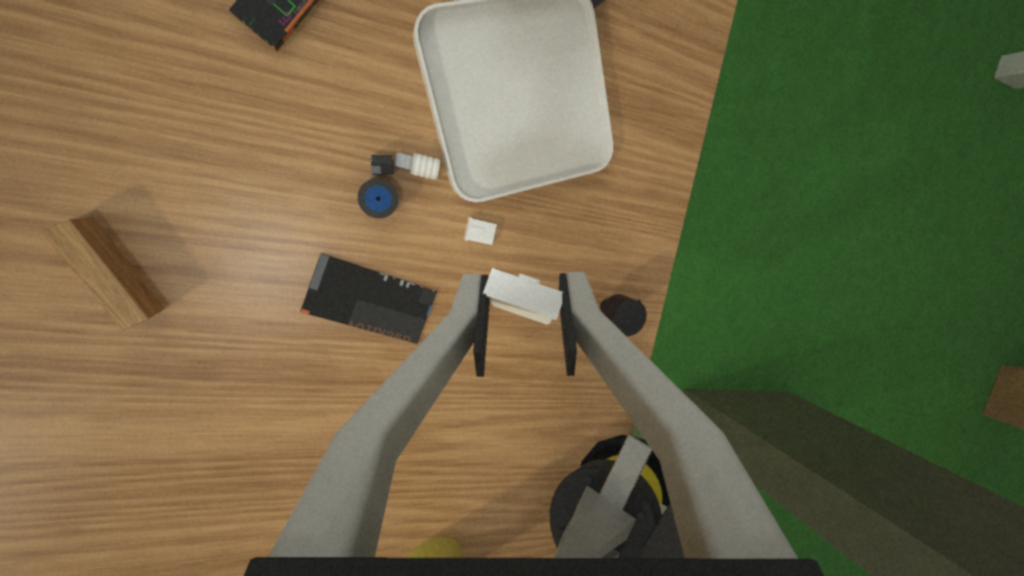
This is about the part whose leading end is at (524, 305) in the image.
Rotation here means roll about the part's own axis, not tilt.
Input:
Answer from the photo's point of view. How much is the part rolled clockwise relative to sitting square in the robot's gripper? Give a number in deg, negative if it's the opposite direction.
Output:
19.9
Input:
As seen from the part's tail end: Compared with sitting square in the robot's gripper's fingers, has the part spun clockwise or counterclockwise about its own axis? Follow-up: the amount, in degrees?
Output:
Clockwise, 19.9°
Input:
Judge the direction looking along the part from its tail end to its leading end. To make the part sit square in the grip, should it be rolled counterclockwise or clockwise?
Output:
Counterclockwise
